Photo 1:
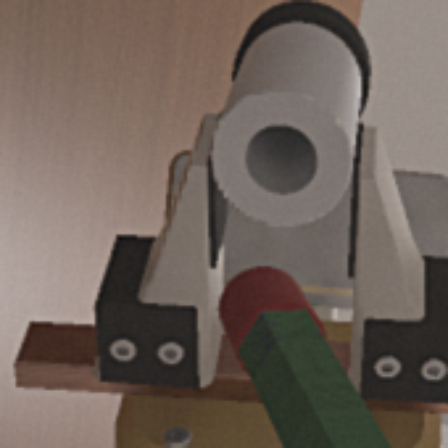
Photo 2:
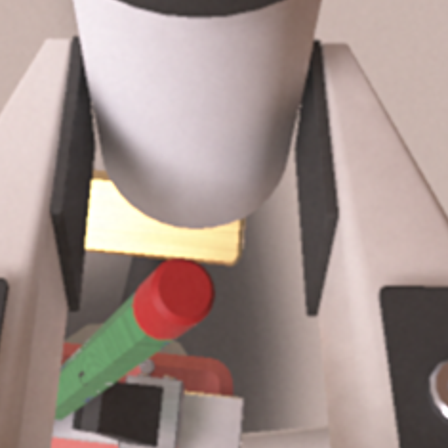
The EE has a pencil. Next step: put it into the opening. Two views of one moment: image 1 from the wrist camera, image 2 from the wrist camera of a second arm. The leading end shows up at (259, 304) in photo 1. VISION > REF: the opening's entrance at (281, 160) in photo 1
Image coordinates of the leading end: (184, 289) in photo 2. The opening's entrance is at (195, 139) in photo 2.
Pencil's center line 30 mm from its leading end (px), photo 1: (314, 405)
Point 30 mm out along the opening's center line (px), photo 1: (264, 229)
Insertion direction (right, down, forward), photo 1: [-0.04, -0.49, 0.87]
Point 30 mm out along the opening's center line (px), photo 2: (193, 231)
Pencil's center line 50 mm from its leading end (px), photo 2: (116, 347)
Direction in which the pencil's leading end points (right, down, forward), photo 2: [0.27, -0.48, -0.84]
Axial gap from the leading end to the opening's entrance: 49.7 mm
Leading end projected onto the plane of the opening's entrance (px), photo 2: (183, 157)
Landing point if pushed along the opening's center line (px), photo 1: (289, 174)
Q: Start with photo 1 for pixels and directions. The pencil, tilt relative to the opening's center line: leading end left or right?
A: Left
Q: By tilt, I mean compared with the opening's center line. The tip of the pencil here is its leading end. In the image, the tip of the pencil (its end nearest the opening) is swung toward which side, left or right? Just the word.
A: left
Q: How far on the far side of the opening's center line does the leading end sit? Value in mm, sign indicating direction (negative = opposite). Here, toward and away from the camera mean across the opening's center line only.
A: 1.9
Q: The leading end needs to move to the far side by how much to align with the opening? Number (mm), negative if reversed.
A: -1.9
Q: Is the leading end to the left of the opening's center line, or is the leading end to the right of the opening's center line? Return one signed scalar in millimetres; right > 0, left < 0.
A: 1.7
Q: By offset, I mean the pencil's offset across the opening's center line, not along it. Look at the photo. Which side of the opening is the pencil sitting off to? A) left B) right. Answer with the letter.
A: B
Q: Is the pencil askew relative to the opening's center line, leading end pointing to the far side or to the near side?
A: Far side
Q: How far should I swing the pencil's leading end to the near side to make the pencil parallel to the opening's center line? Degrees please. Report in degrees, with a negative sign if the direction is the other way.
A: 6
